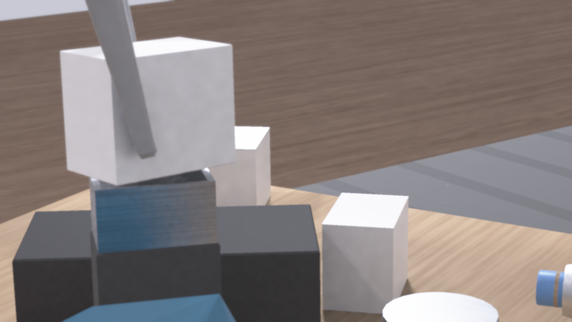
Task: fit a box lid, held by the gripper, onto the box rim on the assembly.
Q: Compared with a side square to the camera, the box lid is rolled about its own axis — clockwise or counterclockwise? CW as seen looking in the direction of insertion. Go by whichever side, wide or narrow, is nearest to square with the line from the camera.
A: Counterclockwise
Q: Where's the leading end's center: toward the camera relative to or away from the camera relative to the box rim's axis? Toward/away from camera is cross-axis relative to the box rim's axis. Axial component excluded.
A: Toward
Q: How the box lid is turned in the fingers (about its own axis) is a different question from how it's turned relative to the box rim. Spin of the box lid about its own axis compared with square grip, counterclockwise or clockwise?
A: Counterclockwise
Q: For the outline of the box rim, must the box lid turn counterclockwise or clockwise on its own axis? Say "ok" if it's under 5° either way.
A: Clockwise
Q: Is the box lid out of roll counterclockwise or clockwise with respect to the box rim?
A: Counterclockwise
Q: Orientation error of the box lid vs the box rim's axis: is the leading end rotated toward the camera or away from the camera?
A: Toward
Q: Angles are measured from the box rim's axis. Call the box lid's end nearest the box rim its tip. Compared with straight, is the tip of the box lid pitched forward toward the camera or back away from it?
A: The tip is pitched forward toward the camera.
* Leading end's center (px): x=152, y=166
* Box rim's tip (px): x=151, y=175
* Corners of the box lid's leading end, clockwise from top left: x=67, y=170, x=183, y=149, x=236, y=163, x=116, y=186
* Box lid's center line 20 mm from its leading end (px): x=148, y=93
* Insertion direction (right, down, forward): [0.01, 0.96, 0.27]
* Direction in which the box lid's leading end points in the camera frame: [0.03, 0.98, 0.22]
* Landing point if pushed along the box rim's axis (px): x=152, y=178
